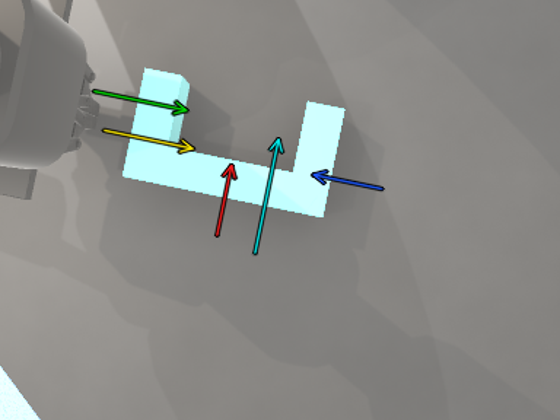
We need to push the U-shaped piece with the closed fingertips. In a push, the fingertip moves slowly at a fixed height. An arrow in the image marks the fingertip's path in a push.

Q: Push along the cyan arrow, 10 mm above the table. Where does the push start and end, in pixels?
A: From (255, 253) to (278, 139)

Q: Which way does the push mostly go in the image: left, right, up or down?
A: up

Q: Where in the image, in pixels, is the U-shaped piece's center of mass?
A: (233, 157)

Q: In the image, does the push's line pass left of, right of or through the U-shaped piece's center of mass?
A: Right of it

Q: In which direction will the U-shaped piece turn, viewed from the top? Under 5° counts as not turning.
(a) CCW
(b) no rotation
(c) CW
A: a
